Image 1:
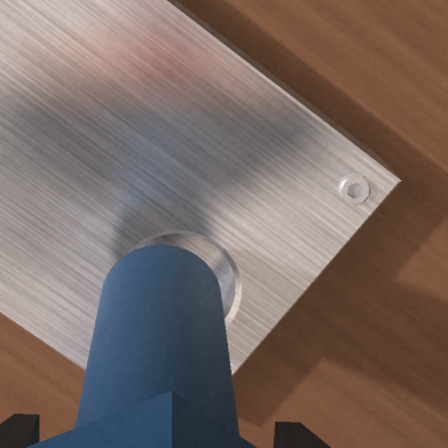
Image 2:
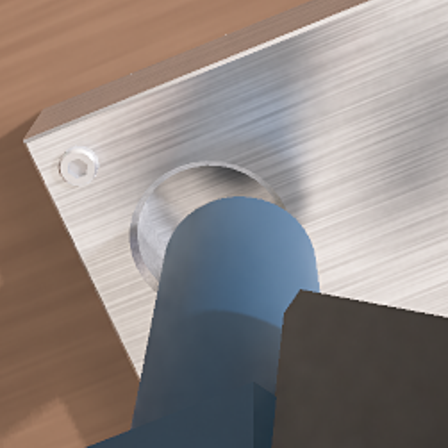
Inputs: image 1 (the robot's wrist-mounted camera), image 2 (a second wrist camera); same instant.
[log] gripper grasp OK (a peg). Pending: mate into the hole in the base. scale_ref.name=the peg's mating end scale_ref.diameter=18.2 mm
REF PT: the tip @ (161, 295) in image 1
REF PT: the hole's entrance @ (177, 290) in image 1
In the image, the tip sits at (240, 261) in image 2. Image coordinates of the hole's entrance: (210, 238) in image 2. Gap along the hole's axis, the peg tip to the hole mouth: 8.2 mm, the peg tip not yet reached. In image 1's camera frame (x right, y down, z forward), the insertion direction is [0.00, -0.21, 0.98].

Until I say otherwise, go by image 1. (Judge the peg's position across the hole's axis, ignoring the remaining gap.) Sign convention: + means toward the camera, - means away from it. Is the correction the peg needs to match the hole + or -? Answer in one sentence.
The correction is -.
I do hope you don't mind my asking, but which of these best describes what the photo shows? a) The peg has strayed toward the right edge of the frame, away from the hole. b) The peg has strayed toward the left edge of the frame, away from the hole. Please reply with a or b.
b
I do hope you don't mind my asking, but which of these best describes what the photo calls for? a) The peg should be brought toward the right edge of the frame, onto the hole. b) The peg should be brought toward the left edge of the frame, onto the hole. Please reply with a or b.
a
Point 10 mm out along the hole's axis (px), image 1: (178, 319)
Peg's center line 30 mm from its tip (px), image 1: (157, 408)
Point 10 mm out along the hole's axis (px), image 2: (207, 273)
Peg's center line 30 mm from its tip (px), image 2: (235, 404)
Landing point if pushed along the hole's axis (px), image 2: (241, 233)
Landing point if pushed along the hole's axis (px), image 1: (162, 273)
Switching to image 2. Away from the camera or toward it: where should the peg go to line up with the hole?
Away from it
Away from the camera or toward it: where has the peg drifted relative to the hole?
Toward it
